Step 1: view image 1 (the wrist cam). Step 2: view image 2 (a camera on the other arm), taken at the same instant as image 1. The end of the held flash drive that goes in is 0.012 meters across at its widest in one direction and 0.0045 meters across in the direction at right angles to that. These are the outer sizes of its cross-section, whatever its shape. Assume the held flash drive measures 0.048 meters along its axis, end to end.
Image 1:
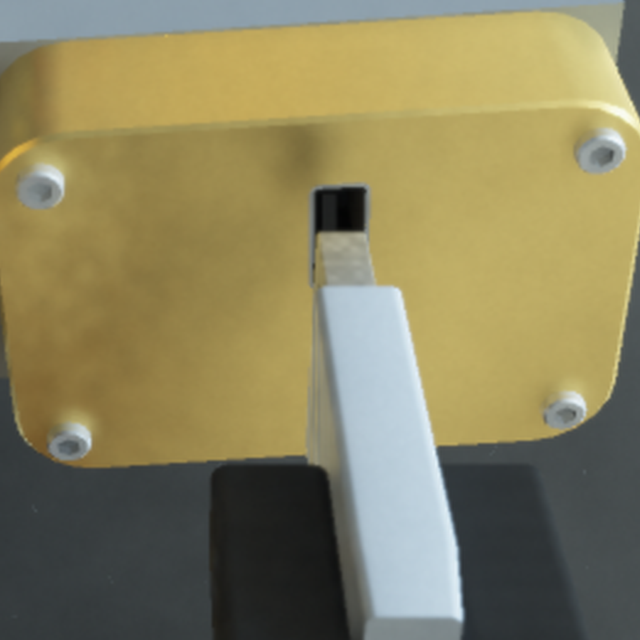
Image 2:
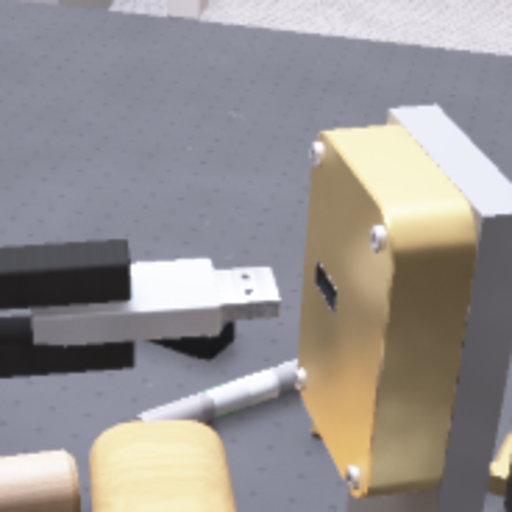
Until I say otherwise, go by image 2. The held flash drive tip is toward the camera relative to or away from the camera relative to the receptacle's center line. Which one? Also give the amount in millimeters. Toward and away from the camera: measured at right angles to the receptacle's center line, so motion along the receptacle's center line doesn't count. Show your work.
Image 2: leading end at (275, 291), receptacle at (325, 286)
Image 1: leading end at (337, 285), receptacle at (339, 237)
Let g be the gap along the axis, d the offset away from image 2's camera, and s the offset downward in image 2
s ≈ -0.1 mm
In image 2 it looks 10.1 mm out along the axis: 0.95 g + 0.3 d = 10.1
In image 1 it looks 4.3 mm out along the axis: 0.66 g - 0.7 d + 0.28 s = 4.3
Solving: g = 9.7 mm, d = 3.0 mm
=> away, 3.0 mm
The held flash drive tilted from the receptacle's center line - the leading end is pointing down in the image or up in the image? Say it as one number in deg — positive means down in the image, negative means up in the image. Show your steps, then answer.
Leading end at (275, 291)
30 mm back along its center line: (125, 302)
If it were straight, that would be at (127, 307)
The difference has a component of 5.3 px up in the image
At about 5.11 px/mm, that's 5.3 / 5.11 = 1.0 mm
Its back end leans asin(1.0 / 30) = 2° that way, so its leading end points down in the image
=> +2
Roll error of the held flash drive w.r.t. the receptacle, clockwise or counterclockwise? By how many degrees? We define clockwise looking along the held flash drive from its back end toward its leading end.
clockwise, 3°
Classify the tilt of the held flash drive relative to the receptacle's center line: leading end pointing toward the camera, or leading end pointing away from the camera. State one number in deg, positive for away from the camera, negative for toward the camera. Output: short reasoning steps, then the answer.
If it were straight, the held flash drive would be seen about 75° from end-on
It's seen about 81° from end-on
Its back end leans 81 - 75 = 6° away from the camera, so its leading end points toward the camera
=> -6
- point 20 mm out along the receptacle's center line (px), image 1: (367, 383)
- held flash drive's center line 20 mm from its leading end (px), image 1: (360, 426)
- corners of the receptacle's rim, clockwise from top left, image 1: (314, 189), (366, 185), (362, 283), (312, 286)
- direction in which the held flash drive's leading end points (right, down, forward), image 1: [0.00, -0.51, 0.86]
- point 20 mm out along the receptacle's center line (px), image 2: (228, 297)
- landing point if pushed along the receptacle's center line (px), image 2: (321, 286)
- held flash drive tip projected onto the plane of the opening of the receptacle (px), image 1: (324, 218)
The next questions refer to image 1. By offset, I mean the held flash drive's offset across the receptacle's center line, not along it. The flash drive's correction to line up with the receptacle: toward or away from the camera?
Away
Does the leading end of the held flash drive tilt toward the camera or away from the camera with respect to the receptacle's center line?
away
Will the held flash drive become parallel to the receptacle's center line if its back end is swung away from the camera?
yes
